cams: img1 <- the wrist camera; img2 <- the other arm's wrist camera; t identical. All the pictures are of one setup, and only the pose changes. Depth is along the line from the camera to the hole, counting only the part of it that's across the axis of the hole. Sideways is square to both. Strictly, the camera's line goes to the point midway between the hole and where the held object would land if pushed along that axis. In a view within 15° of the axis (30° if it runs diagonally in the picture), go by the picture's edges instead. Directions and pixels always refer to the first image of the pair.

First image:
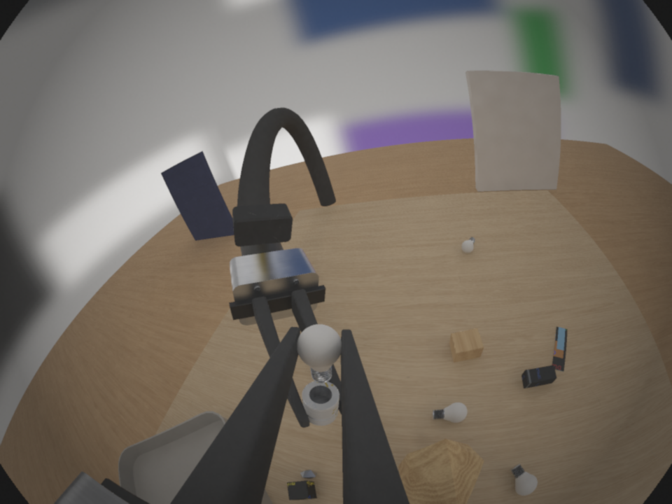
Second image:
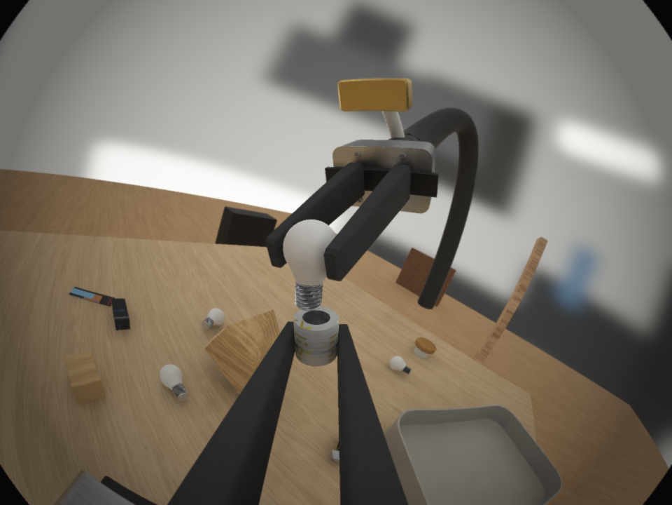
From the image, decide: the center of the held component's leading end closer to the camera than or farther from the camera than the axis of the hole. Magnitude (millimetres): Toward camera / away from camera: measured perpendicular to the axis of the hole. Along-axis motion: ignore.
farther, 7.1 mm

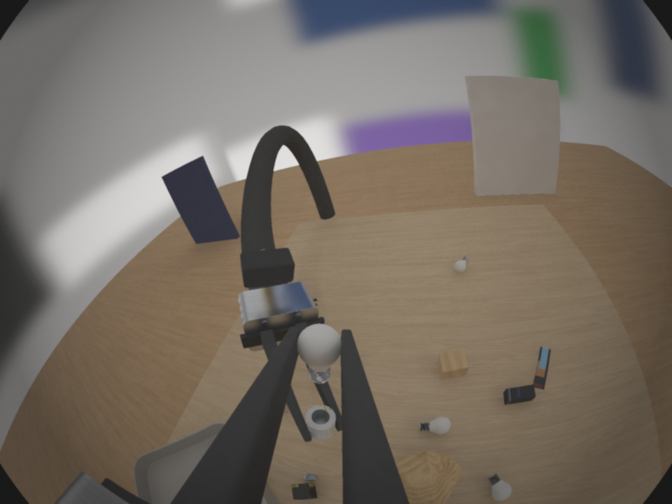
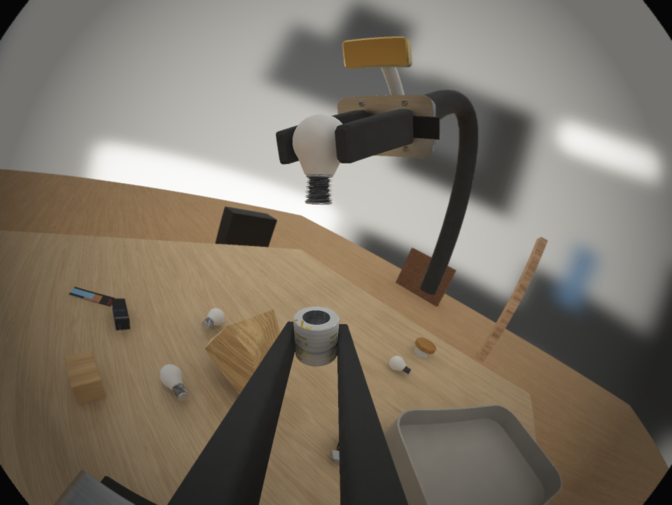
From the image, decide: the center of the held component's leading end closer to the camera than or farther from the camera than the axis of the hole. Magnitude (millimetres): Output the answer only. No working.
0.0 mm

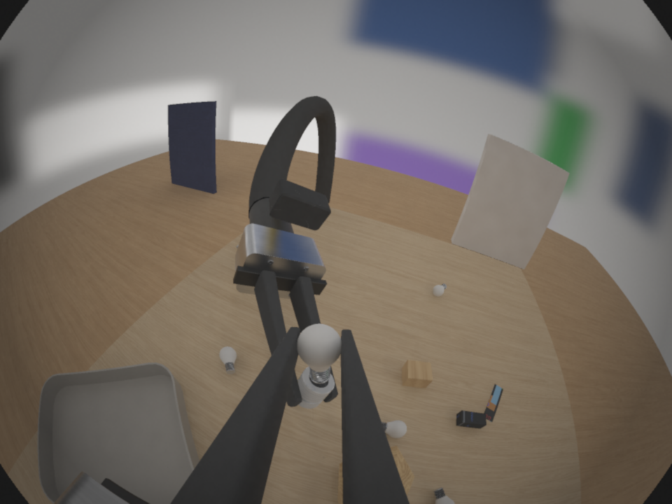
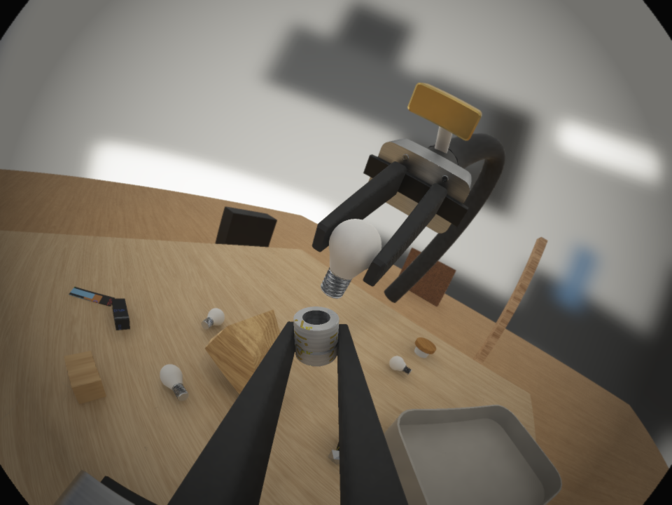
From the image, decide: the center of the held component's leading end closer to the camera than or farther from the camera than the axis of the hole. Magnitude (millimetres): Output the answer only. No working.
closer, 8.2 mm

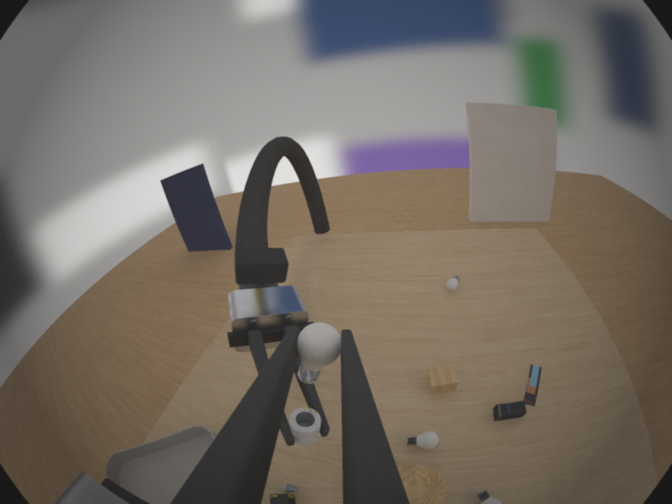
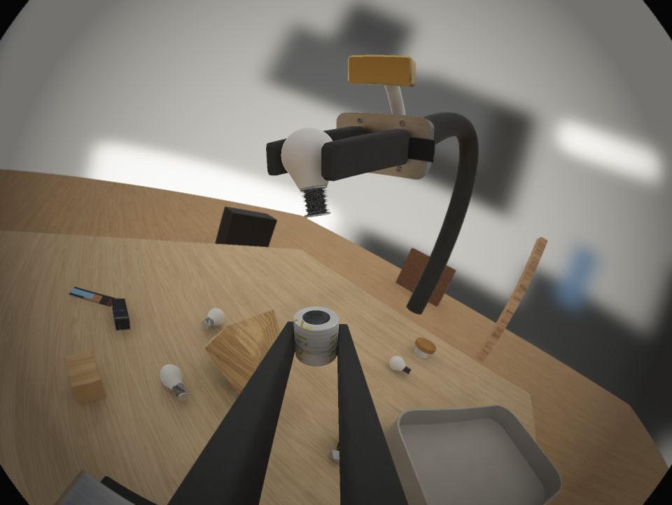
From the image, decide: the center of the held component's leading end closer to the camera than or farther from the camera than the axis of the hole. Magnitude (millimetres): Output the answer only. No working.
farther, 0.5 mm

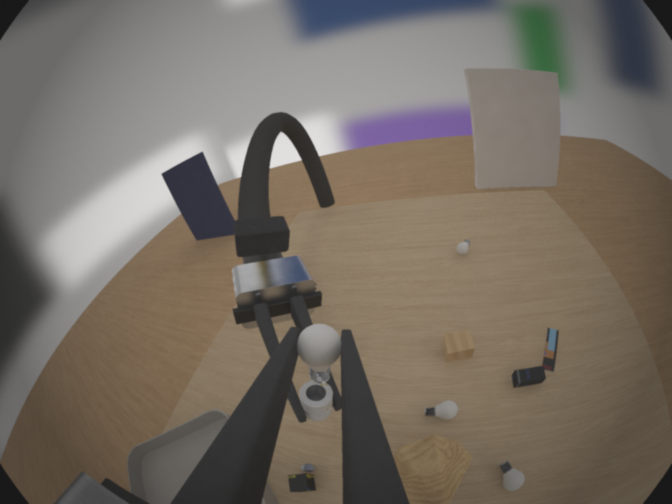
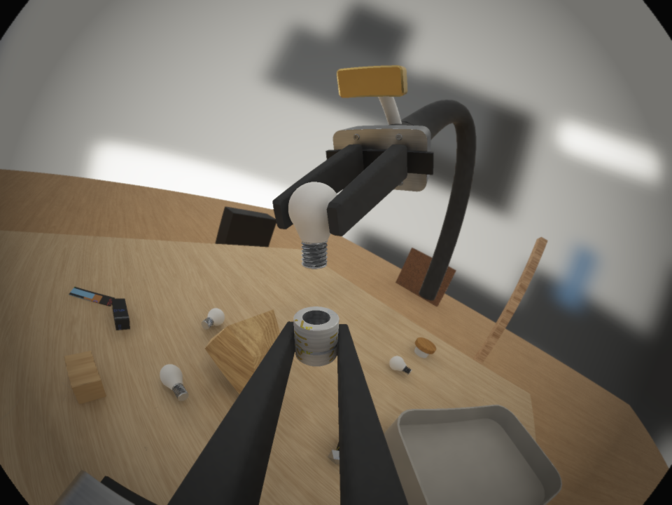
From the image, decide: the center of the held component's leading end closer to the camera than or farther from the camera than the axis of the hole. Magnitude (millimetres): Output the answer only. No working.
closer, 3.8 mm

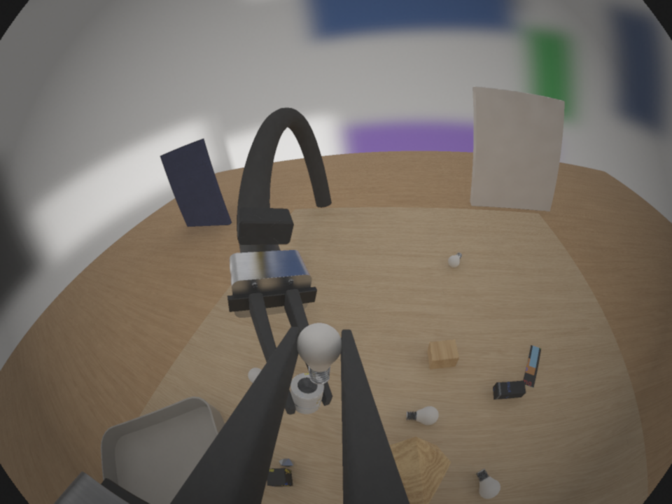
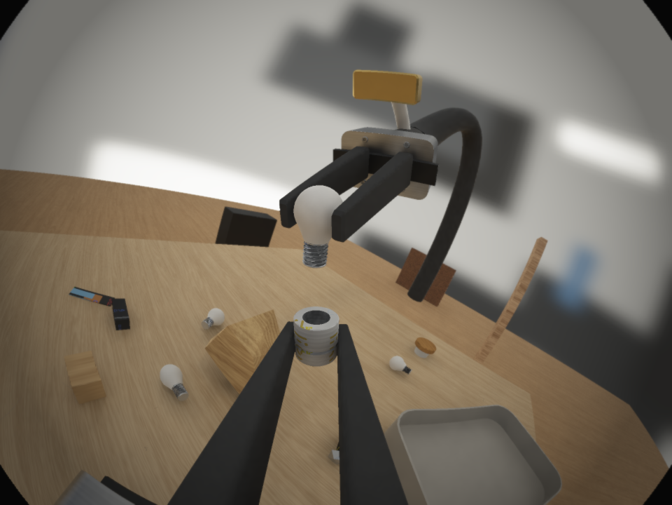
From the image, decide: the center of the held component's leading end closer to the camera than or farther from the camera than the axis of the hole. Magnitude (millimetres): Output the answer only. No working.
closer, 8.7 mm
